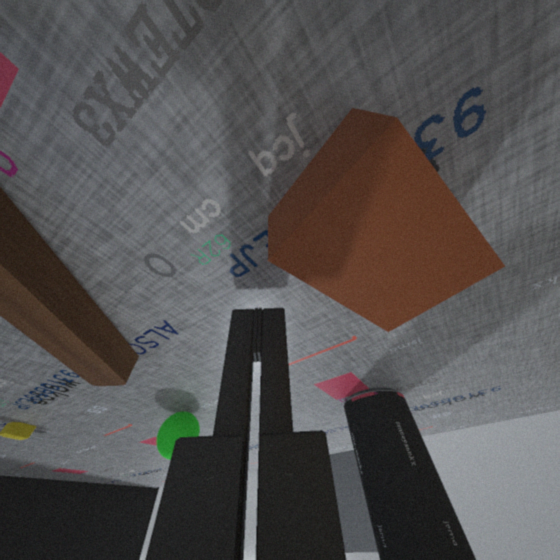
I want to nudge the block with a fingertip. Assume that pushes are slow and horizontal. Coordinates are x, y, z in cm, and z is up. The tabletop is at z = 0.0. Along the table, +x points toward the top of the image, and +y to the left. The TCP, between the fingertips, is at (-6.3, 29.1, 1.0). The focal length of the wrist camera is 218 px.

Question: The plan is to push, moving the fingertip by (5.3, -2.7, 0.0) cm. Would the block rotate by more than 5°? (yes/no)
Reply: yes

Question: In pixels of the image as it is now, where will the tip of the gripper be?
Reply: (315, 230)

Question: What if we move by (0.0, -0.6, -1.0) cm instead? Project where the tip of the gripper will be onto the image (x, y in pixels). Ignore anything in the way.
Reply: (268, 300)
